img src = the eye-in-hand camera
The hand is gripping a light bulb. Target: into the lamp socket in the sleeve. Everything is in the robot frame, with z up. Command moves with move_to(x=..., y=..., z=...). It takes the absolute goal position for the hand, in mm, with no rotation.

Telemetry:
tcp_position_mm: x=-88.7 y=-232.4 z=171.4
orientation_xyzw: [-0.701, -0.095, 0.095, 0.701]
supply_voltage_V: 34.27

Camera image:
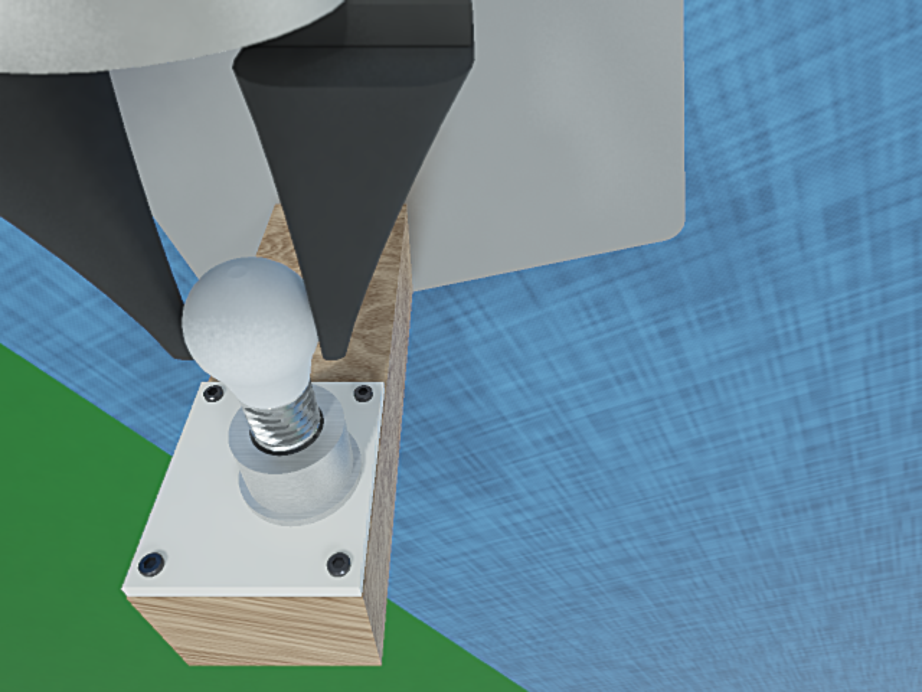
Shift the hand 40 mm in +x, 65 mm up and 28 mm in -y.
move_to(x=-48.7, y=-260.4, z=236.4)
